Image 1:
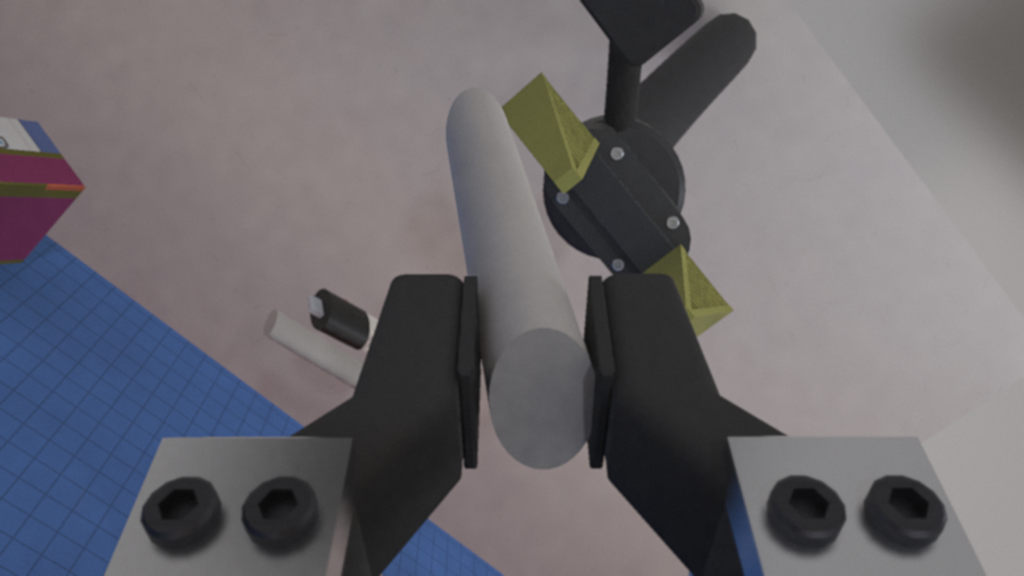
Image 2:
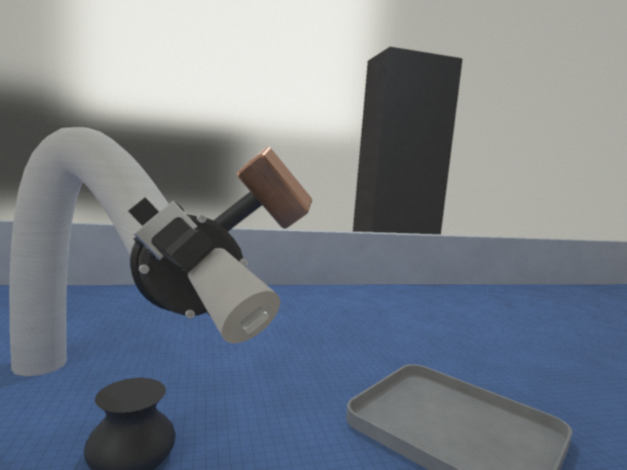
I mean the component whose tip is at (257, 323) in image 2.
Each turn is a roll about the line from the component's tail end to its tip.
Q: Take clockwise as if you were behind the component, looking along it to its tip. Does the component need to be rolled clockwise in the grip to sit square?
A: Yes
